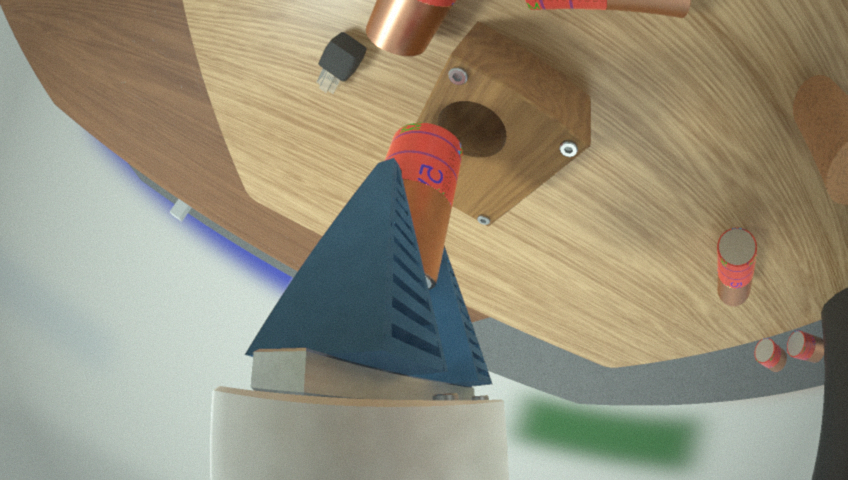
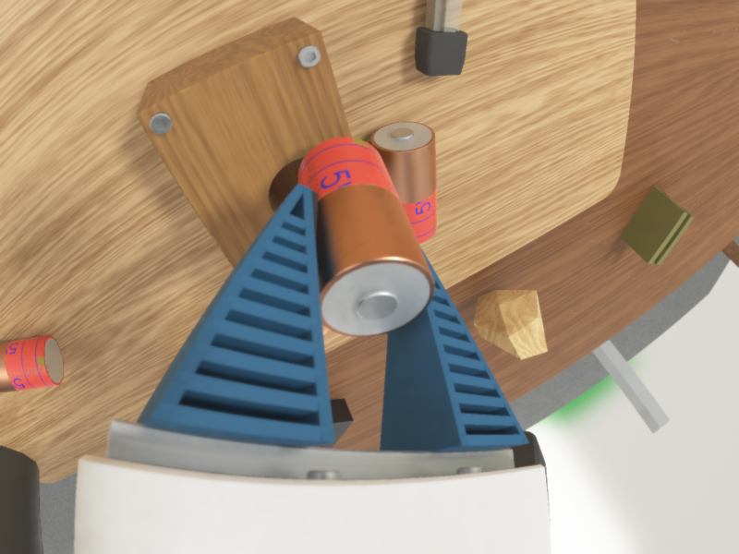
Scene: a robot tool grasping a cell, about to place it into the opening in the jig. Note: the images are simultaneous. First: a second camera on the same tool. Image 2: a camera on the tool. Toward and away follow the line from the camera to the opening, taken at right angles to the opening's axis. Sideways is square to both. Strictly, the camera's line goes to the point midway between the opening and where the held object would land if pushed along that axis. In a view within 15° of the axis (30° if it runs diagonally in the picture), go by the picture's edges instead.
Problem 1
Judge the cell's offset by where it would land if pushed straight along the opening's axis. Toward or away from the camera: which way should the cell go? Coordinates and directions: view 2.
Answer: Away from the camera
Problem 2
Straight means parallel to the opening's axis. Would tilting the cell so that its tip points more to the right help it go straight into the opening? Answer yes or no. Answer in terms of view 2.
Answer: no
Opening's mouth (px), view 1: [471, 130]
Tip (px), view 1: [427, 147]
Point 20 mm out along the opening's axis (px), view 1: [454, 167]
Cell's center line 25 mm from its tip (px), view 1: [411, 204]
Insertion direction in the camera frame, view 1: [0.37, -0.82, 0.44]
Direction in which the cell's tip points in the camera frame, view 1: [0.22, -0.89, 0.40]
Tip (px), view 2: [341, 174]
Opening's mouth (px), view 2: [307, 192]
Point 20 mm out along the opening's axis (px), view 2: [325, 226]
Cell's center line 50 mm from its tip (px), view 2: [376, 303]
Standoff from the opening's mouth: 10.7 mm
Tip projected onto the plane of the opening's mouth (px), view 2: [330, 158]
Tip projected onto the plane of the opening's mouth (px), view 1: [437, 130]
